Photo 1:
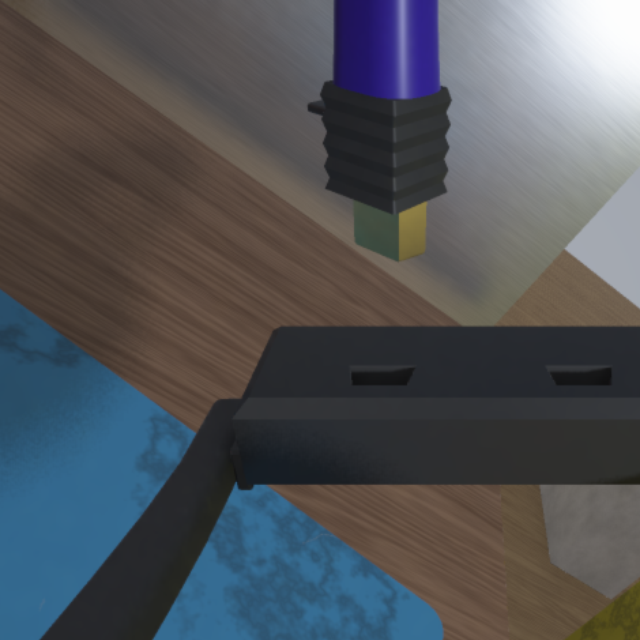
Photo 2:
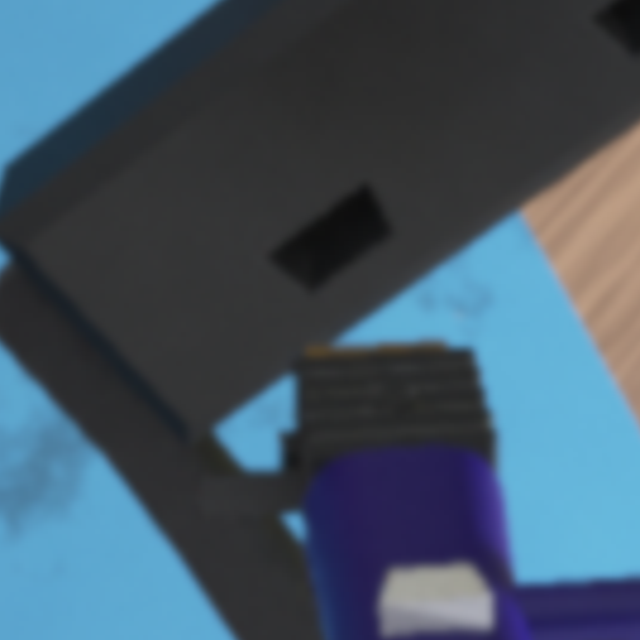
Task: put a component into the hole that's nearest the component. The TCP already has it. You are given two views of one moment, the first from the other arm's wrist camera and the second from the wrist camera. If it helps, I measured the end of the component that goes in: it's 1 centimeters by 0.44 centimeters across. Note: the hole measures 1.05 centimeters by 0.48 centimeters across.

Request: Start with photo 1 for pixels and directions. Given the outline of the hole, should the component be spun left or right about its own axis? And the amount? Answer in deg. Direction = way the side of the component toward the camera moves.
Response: Right, 36°
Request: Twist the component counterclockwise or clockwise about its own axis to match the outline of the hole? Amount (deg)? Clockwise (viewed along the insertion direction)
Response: Counterclockwise, 36°
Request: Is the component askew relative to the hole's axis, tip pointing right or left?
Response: Left
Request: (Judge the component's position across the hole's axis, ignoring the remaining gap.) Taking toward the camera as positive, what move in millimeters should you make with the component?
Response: -1.9 mm
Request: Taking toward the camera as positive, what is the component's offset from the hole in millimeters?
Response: 1.9 mm
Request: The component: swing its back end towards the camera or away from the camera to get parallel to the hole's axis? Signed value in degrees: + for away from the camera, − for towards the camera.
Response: 2
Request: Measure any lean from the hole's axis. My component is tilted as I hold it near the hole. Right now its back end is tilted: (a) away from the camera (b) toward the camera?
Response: b
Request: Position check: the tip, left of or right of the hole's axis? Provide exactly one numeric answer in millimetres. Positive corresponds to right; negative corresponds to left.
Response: 2.4
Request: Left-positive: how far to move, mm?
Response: 2.4 mm
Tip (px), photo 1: (387, 248)
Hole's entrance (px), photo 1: (381, 375)
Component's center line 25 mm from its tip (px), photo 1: (386, 56)
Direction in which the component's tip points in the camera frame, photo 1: [-0.06, 0.84, 0.54]
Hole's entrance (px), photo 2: (332, 242)
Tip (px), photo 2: (376, 369)
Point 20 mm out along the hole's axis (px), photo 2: (333, 357)
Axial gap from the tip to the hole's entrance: 22.8 mm
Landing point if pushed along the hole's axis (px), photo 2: (370, 237)
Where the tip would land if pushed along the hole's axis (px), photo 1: (396, 381)
